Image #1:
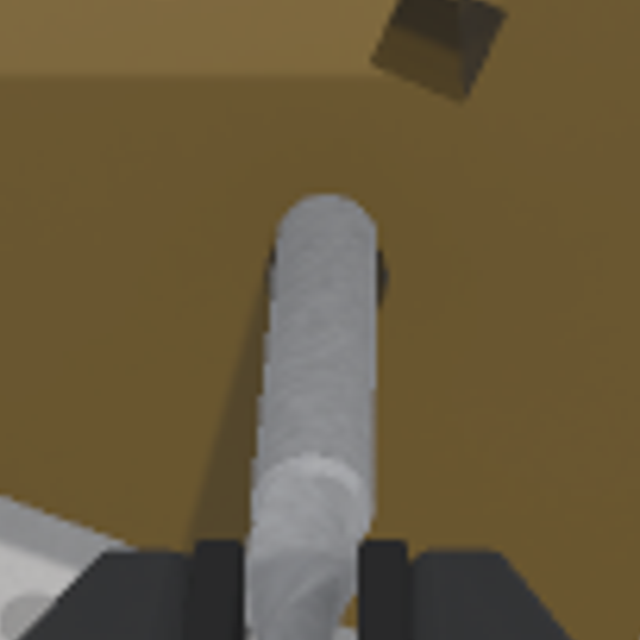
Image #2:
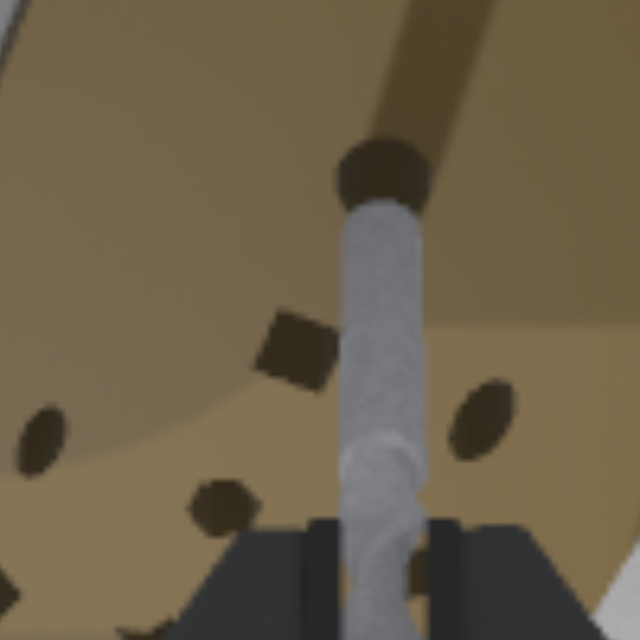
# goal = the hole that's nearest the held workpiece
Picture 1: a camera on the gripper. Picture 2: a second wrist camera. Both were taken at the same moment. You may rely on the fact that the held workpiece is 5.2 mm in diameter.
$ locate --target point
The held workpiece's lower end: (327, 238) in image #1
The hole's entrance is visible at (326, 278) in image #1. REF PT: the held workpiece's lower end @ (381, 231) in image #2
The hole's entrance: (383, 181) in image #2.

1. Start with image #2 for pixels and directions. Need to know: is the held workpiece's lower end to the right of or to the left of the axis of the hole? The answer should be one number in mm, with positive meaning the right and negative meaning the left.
-0.2
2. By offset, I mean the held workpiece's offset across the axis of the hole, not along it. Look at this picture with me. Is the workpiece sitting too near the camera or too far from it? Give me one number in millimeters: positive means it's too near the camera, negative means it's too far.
-2.9 mm
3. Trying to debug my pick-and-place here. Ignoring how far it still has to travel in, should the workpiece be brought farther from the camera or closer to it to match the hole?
Closer
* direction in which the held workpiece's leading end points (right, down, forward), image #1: [0.00, -0.55, 0.83]
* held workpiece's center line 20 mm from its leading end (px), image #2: (382, 387)
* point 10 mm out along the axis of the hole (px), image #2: (384, 254)
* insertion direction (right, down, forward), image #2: [-0.02, -0.60, 0.80]
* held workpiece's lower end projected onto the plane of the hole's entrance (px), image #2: (381, 221)
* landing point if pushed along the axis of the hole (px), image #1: (328, 226)
